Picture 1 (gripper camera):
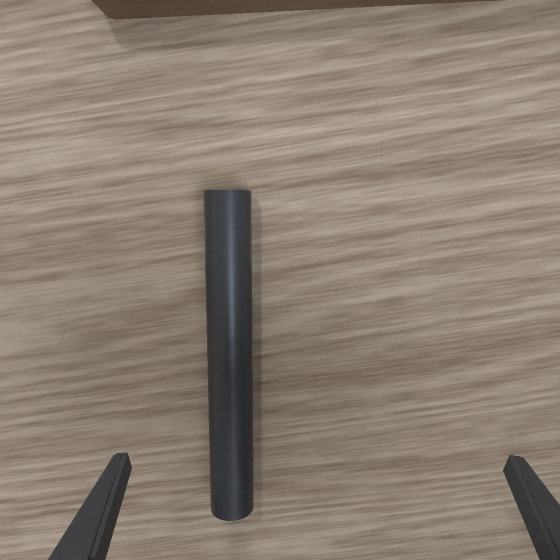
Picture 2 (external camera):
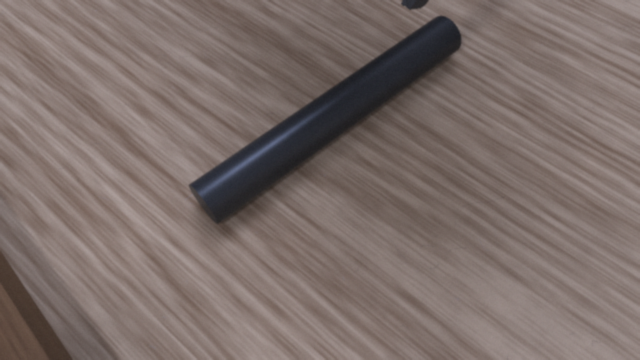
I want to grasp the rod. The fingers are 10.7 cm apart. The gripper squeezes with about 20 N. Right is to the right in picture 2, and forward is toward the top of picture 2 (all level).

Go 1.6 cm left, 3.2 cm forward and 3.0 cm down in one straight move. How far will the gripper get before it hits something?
All the way
